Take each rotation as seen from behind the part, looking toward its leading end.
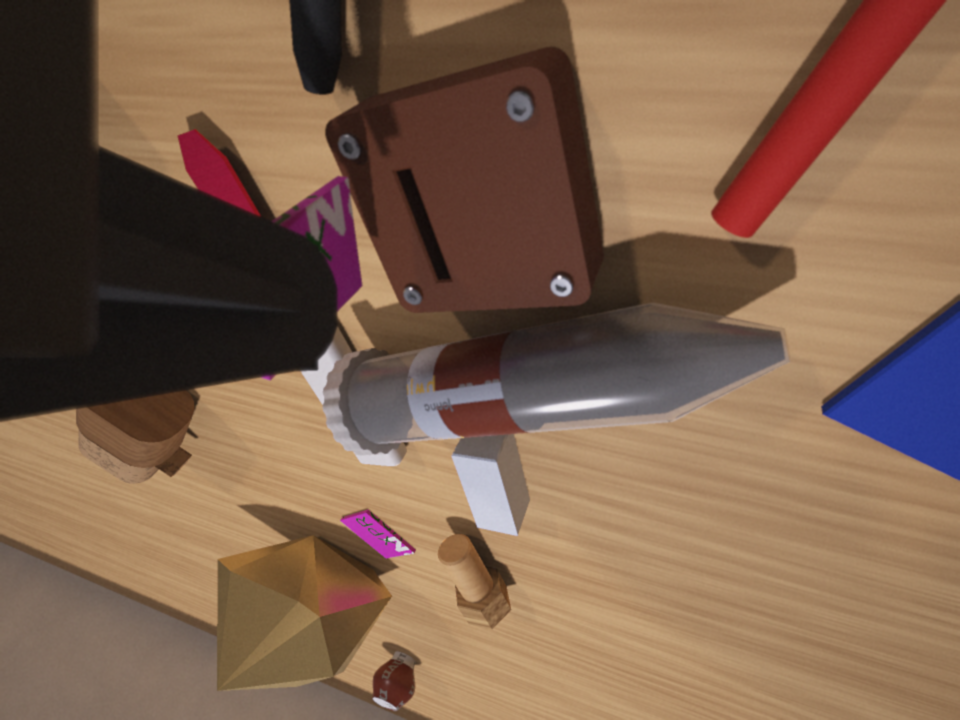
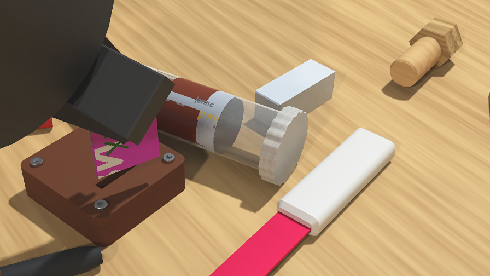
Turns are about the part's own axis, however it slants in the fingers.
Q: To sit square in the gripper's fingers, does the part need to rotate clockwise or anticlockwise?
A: Anticlockwise

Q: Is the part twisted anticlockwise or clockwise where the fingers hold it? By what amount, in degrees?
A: 19° clockwise
